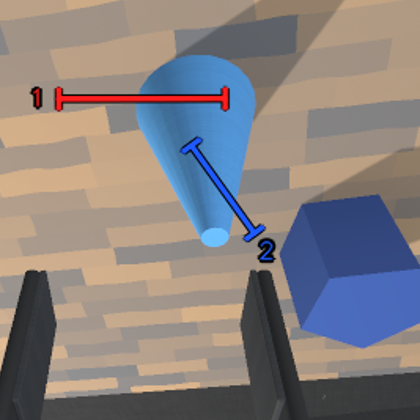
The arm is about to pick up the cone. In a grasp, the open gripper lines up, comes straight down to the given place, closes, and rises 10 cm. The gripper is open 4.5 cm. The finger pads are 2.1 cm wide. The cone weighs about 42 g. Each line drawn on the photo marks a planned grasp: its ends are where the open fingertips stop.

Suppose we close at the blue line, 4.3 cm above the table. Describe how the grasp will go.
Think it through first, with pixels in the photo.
Open fingertips: [191, 145] and [254, 233]
Way in: clear.
The fingers overlap it by 2.4 cm from their tips.
Width at the pads: 2.1 cm
Once gripped, the pads press on it about 15° from head-on.
Weight: about 42 g
Center of mass: [199, 139], 0.1 cm horizontally from the middle of where it's gripped
The pads can hold that.
Answer: It's held firmly, and lifts cleanly.
